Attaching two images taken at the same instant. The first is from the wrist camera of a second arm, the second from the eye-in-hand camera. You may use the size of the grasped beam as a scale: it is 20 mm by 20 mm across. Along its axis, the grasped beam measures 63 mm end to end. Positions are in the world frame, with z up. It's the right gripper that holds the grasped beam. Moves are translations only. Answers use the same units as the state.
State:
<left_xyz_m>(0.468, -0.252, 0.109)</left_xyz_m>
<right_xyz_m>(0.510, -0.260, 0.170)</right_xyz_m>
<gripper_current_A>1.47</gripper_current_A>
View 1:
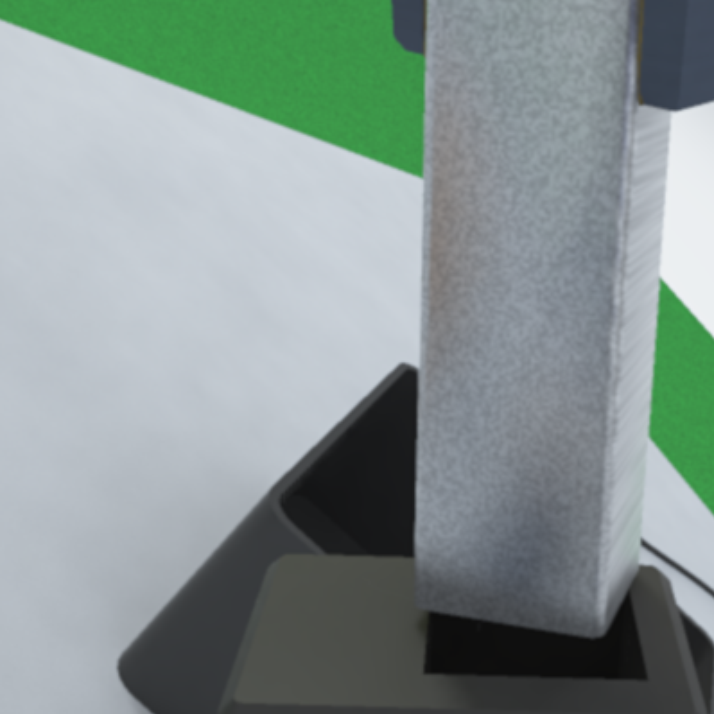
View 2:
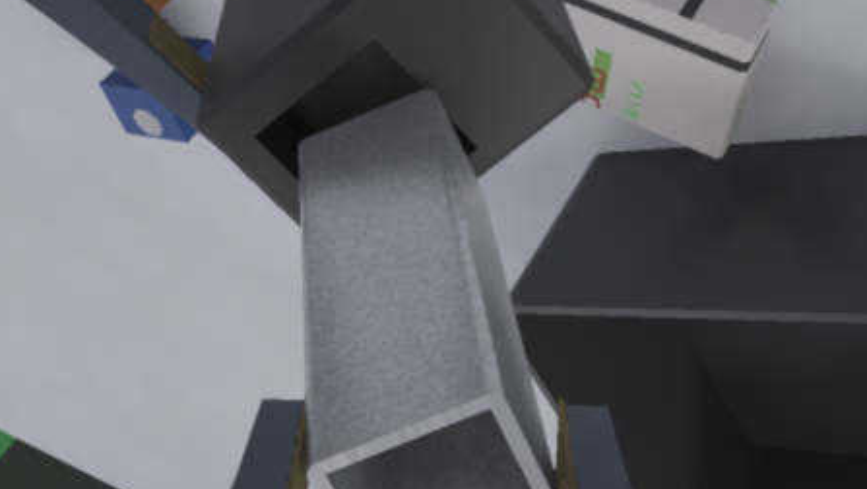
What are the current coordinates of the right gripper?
(0.510, -0.260, 0.170)

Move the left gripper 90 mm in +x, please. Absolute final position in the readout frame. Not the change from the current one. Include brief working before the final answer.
Now at (0.468, -0.252, 0.109)
Move by (0.090, 0.000, 0.000)
x: 0.468 + 0.090 = 0.558
y: -0.252 + 0.000 = -0.252
z: 0.109 + 0.000 = 0.109
Final answer: (0.558, -0.252, 0.109)
